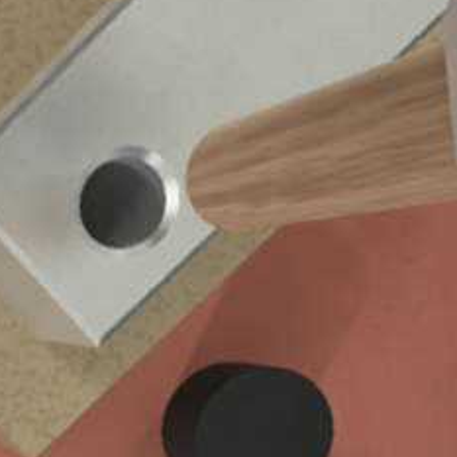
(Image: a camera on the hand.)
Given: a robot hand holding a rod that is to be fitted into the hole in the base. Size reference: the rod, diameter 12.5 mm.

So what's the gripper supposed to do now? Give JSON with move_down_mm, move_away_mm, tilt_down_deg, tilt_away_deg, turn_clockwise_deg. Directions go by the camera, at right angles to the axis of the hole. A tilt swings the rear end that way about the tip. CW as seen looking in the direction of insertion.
{"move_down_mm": -0.2, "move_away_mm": 0.1, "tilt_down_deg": 0, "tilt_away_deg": 0, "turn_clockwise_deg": 0}
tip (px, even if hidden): (235, 176)
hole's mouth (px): (125, 202)
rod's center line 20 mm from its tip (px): (314, 155)
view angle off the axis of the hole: 17 deg
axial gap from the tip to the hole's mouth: 42.3 mm
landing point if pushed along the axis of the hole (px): (125, 204)
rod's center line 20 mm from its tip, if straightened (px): (314, 155)
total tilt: 0 deg
